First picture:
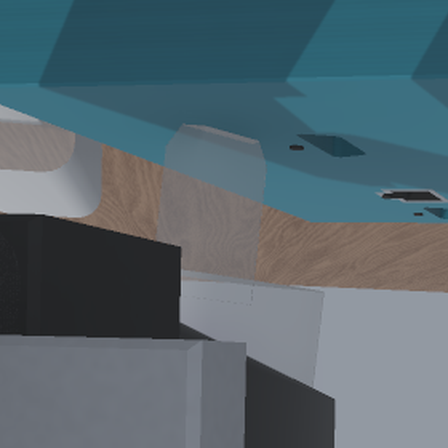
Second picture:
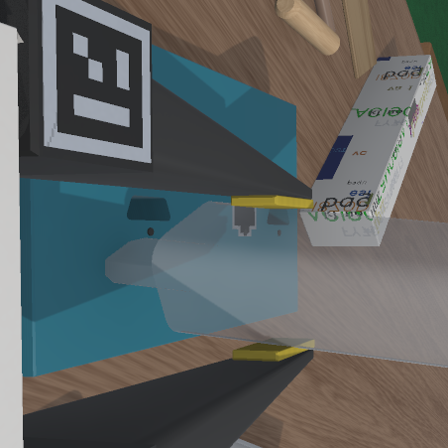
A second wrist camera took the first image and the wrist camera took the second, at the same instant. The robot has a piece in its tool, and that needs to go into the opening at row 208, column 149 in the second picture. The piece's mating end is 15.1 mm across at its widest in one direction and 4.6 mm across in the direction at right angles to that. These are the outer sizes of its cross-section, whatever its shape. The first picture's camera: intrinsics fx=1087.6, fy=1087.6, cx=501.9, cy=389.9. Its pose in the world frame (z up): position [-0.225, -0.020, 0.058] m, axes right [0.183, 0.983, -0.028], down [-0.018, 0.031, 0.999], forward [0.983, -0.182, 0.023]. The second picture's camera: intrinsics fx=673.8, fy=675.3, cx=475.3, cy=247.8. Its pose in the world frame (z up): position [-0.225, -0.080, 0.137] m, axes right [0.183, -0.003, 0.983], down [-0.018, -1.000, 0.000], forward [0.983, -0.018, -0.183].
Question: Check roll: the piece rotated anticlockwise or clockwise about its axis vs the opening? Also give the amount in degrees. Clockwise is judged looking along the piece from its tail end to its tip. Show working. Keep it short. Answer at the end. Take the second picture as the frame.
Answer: Across its tip, its midline runs from [118, 249] to [122, 263]
Matched to the opening, that would run from [120, 248] to [119, 264]
So it's rolled about 28° anticlockwise
Answer: anticlockwise, 28 degrees

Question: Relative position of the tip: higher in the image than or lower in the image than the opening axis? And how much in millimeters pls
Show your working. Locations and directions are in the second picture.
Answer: Tip at [120, 256], opening at [149, 208]
Gap along the axis ≈ 0.5 mm
Pushed straight in, it lands at [118, 256]
Its miss has a component of 47.8 px toward the bottom of the picture
Scale that way ≈ 4.19 px/mm
Offset = 47.8 / 4.19 = 11.4 mm
Answer: lower, 11.4 mm

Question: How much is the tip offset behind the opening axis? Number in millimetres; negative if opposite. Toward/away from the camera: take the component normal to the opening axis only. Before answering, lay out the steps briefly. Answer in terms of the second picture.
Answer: The second picture: tip at [120, 256], opening at [149, 208]
The first picture: tip at [225, 134], opening at [334, 146]
Let g be the gap along the axis, d the offset away from the second picture's camera, and s the offset downward in the second picture
s ≈ 11.4 mm
In the second picture it looks -6.6 mm out along the axis: 0.81 g + 0.59 d - 0.02 s = -6.6
In the first picture it looks -0.8 mm out along the axis: 0.98 g + 0.18 d + 0.07 s = -0.8
Solving: g = 0.5 mm, d = -11.4 mm
Answer: -11.4

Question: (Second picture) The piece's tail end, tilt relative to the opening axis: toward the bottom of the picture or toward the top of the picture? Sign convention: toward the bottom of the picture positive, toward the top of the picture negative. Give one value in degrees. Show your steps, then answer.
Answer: Tip at [120, 256]
50 mm back along its center line: [322, 279]
If it were straight, that would be at [323, 257]
The difference has a component of 22.0 px toward the bottom of the picture
At about 4.6 px/mm, that's 22.0 / 4.6 = 4.8 mm
Its tail end leans asin(4.8 / 50) = 6° that way, so its tip points toward the top of the picture
Answer: +6
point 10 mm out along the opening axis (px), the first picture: [333, 216]
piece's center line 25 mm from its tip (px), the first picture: [204, 318]
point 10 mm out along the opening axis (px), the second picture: [186, 208]
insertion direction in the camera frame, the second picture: [-0.98, 0.00, 0.18]
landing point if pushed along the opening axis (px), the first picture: [225, 129]

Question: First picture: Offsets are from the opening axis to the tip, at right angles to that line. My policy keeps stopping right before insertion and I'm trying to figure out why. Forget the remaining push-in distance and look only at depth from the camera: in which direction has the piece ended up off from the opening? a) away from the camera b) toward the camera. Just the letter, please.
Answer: b

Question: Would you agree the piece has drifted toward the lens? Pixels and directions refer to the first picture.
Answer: Yes
